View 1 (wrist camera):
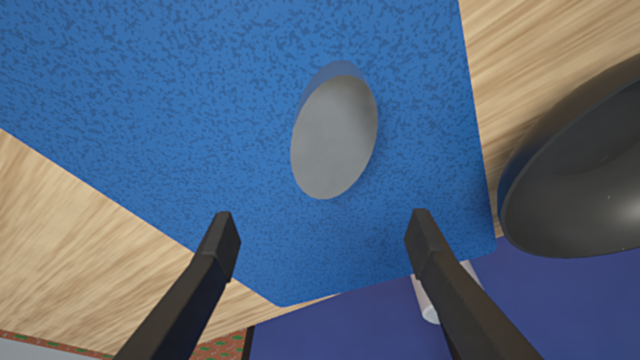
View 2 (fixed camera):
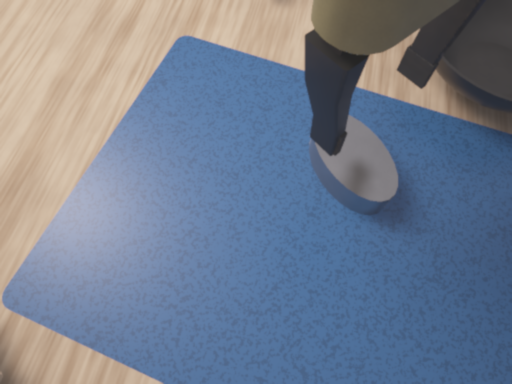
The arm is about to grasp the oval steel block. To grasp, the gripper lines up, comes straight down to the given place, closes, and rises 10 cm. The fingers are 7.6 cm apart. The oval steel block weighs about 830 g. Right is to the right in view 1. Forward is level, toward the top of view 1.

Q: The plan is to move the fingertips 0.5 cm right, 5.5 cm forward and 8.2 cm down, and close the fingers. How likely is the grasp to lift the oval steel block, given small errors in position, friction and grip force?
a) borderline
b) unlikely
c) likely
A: b
